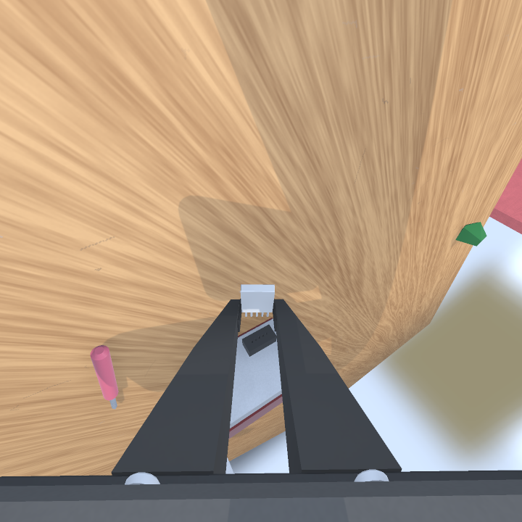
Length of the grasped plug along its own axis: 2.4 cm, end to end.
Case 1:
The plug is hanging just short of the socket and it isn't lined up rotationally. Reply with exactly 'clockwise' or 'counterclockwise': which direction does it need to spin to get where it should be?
counterclockwise

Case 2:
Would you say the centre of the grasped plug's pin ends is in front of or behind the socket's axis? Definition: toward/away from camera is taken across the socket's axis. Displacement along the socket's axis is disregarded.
in front

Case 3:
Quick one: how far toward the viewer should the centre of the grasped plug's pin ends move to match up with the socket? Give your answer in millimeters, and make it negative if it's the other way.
-7

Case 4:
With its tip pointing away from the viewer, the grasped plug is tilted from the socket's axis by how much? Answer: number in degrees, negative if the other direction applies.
2

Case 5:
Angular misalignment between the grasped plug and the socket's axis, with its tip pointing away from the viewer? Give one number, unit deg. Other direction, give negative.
2
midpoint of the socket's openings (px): (259, 337)
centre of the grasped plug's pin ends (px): (256, 315)
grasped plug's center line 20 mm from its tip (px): (257, 293)
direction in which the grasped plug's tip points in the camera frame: [-0.02, 0.64, 0.77]
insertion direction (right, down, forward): [-0.01, 0.66, 0.75]
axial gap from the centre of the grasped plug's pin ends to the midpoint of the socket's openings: 39 mm
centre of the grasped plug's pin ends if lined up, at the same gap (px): (260, 303)
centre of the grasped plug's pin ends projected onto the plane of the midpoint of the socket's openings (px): (256, 348)
